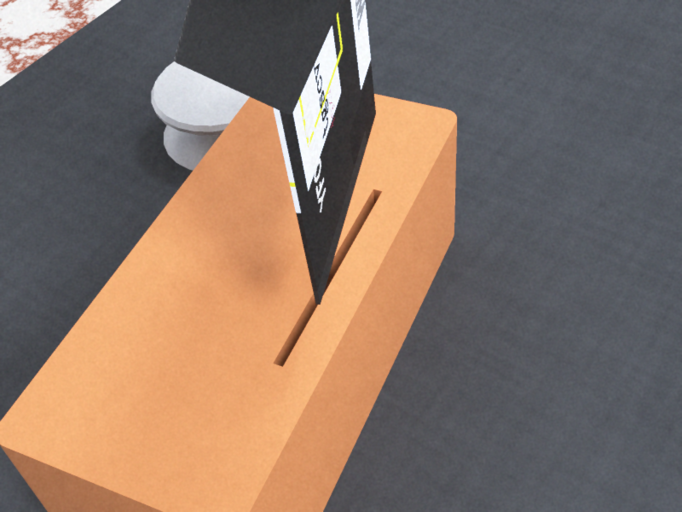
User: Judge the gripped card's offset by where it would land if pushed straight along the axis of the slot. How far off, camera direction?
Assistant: 1.2 mm too far from the camera.
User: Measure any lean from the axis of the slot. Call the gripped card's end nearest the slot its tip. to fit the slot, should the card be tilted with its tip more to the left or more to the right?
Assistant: left
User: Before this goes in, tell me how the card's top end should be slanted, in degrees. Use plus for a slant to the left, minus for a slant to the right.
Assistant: -2°
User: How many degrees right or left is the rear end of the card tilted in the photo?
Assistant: 2° left.
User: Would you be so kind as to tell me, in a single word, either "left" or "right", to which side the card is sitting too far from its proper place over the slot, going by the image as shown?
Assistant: right
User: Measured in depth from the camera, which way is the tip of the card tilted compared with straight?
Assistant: Away from the camera
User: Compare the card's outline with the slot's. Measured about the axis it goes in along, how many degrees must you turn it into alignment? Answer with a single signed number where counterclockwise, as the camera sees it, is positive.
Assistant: -11 degrees
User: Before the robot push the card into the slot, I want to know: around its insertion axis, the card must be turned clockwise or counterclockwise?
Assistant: Clockwise
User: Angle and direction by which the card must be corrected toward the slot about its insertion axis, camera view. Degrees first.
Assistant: 11° clockwise
